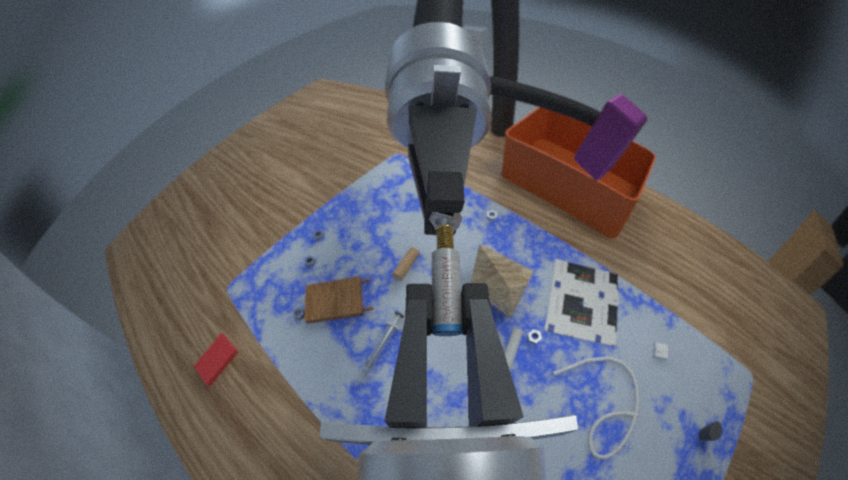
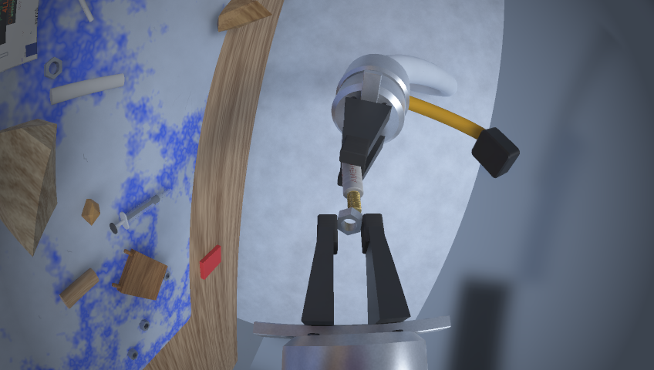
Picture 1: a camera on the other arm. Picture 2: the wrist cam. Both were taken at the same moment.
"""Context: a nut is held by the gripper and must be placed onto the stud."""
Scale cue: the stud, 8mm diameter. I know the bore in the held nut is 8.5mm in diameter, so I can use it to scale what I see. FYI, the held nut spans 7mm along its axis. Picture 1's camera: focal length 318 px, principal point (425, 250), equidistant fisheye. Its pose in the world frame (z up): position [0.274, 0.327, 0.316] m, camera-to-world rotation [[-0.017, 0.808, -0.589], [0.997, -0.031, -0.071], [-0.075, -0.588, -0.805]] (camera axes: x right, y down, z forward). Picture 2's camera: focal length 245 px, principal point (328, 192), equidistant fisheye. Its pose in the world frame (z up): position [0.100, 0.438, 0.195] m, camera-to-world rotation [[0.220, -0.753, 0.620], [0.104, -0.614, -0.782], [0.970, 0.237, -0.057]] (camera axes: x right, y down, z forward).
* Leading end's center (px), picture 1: (443, 223)
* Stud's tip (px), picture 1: (444, 228)
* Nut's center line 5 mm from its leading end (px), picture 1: (446, 216)
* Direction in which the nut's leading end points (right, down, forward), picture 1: [-0.33, 0.78, -0.53]
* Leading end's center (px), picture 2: (350, 217)
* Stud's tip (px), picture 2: (354, 211)
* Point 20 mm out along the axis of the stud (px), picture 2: (356, 243)
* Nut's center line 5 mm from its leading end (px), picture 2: (349, 223)
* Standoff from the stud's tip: 4 mm
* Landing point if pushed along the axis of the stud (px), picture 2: (350, 211)
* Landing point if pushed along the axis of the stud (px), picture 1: (444, 230)
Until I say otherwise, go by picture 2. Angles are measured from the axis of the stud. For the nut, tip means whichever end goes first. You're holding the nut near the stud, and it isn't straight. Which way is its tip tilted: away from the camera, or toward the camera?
away
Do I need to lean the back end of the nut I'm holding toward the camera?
No.
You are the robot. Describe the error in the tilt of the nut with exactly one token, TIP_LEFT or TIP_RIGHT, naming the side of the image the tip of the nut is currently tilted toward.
TIP_RIGHT
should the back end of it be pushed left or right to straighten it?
right
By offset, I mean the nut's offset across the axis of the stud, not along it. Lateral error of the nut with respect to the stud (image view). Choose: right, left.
Left
